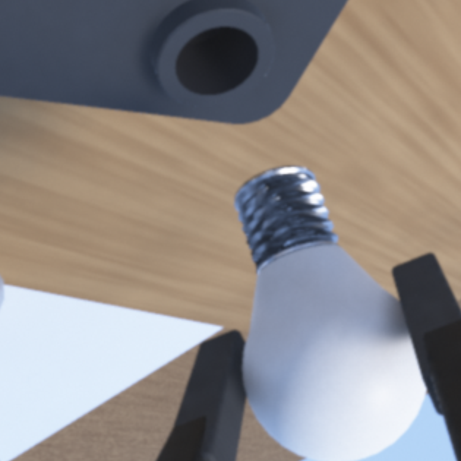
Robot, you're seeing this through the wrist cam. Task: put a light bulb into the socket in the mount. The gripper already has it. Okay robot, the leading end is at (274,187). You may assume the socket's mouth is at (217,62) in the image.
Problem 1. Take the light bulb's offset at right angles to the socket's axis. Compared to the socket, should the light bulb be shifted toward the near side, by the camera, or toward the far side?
Toward the near side, 4 mm.
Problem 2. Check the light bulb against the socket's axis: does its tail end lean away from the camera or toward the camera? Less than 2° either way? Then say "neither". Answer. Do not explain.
away
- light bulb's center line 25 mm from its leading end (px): (314,305)
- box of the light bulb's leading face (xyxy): [235, 165, 311, 207]
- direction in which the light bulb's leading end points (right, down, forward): [-0.31, -0.90, 0.30]
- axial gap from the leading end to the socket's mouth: 31 mm
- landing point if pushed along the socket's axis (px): (225,76)
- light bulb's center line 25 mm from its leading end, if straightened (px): (321,295)
